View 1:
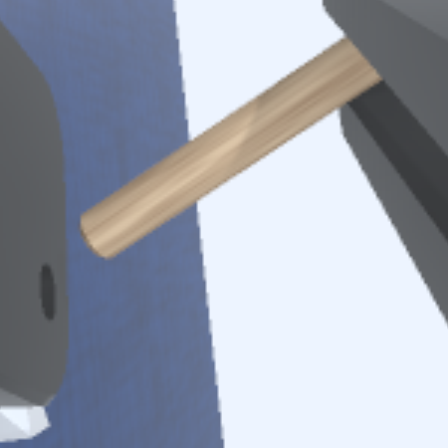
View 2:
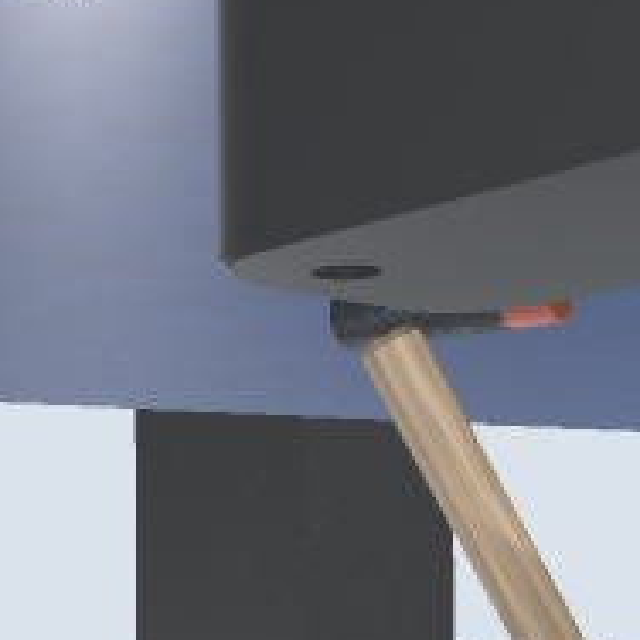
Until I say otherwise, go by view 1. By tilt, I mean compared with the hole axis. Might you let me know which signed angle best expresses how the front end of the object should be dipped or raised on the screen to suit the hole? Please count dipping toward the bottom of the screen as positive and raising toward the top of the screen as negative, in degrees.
-26°

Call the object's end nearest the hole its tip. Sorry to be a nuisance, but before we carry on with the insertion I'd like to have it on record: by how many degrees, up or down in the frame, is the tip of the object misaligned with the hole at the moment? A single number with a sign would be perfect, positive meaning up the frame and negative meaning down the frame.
-26°

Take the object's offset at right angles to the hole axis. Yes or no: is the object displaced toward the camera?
No

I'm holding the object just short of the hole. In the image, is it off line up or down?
up

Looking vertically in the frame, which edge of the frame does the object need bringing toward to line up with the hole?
The bottom edge

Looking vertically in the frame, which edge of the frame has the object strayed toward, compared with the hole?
The top edge

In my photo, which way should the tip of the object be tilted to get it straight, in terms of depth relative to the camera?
Toward the camera

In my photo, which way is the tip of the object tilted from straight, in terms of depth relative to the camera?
Away from the camera
